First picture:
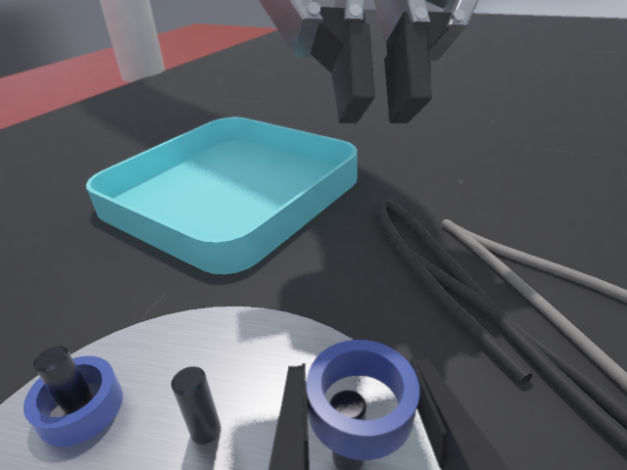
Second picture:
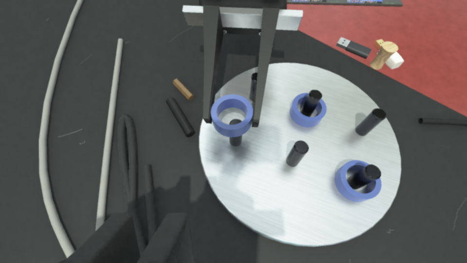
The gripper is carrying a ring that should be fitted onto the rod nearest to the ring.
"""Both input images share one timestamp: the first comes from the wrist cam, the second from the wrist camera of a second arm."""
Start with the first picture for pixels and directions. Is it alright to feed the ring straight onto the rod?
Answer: No. Swing the ring's tail end 2 deg left, pivoting on its bottom. Then slide it straight on.
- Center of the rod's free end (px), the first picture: (347, 403)
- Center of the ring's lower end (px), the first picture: (360, 408)
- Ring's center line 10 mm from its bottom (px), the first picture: (361, 386)
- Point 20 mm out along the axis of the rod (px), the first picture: (347, 359)
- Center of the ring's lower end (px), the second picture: (232, 119)
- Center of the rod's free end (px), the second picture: (236, 124)
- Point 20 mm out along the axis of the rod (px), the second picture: (236, 110)
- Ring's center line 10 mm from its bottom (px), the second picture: (231, 112)
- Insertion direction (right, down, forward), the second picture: [-0.01, 0.47, 0.88]
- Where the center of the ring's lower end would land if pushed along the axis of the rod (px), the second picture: (232, 120)
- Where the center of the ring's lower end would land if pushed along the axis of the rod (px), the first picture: (360, 411)
